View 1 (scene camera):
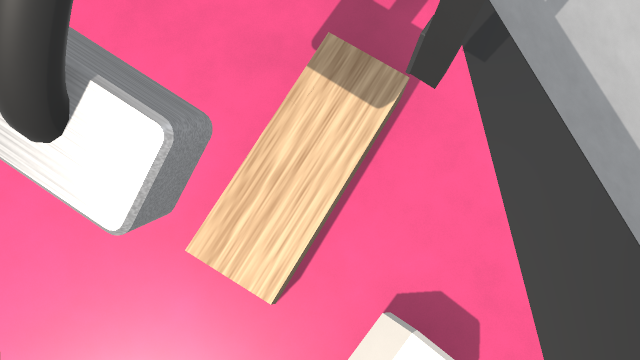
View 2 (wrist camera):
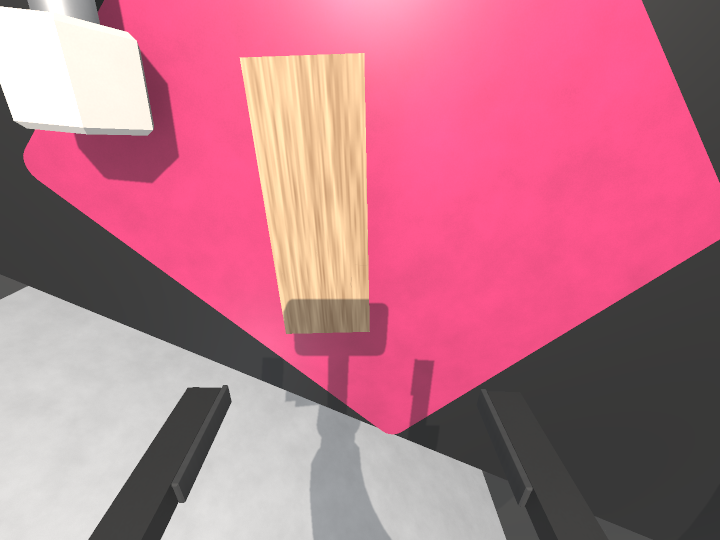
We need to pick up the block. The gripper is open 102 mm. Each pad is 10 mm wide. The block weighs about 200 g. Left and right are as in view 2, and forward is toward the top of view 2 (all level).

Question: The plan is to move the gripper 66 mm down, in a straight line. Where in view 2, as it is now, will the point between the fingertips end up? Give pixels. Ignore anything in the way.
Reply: (356, 307)

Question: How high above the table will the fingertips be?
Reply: 47 mm

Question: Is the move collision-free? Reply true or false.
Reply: true

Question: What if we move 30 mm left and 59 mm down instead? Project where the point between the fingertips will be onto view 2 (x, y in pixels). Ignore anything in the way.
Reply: (304, 314)

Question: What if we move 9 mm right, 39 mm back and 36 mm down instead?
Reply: (372, 393)

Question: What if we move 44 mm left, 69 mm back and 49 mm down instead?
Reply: (288, 410)

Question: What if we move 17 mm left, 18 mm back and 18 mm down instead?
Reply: (320, 392)
